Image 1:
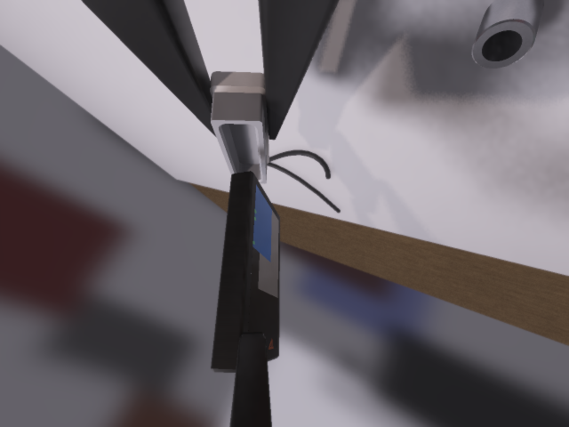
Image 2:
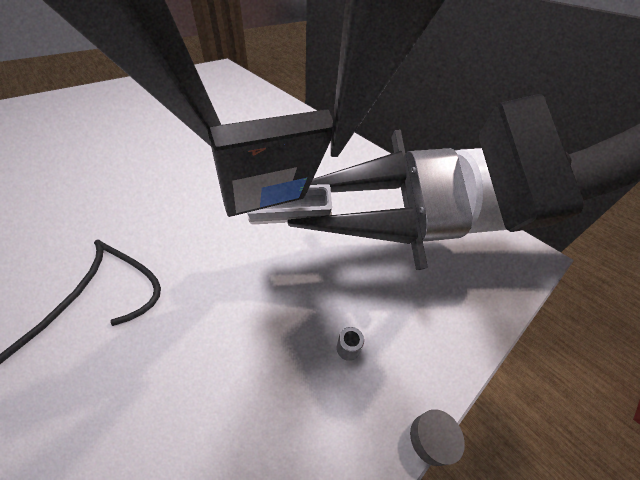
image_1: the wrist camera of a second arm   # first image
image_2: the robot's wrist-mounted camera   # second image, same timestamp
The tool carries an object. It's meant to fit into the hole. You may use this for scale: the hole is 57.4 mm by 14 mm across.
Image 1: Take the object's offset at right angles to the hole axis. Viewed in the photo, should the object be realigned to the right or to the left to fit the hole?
Left

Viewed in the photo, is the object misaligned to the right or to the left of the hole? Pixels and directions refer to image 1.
Right

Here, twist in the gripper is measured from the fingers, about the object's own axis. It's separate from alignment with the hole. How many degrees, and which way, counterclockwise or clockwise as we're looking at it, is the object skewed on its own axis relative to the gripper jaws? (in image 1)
21 degrees counterclockwise

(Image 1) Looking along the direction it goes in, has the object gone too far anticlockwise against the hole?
Yes

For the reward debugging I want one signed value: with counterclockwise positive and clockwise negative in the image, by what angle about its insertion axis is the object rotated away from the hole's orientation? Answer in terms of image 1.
15°

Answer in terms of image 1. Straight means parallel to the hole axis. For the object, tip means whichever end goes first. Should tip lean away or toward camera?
toward

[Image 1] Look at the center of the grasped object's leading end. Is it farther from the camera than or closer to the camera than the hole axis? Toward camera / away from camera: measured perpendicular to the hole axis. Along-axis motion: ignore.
Farther

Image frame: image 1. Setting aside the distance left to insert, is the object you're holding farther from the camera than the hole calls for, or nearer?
Farther

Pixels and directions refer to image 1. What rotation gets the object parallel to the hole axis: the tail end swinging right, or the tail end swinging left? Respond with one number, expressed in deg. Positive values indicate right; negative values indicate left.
1
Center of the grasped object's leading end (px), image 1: (259, 198)
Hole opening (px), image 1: (245, 159)
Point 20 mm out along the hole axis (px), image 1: (243, 196)
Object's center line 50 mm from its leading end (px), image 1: (255, 290)
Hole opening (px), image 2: (289, 198)
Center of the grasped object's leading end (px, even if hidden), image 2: (265, 200)
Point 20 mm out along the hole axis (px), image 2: (288, 187)
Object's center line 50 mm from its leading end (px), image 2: (271, 163)
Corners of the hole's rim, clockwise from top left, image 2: (250, 191), (326, 188), (327, 205), (250, 209)
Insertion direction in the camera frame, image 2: [-0.08, 0.24, 0.97]
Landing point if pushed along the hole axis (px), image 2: (267, 208)
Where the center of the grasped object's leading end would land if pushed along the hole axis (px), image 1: (260, 173)

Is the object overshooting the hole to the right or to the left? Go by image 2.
left

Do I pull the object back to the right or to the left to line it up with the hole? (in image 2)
right

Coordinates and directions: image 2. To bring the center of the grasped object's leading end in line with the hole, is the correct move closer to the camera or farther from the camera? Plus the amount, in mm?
Farther, 5.2 mm

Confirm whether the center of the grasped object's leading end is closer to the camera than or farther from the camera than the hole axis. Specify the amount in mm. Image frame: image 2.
Closer, 5.2 mm
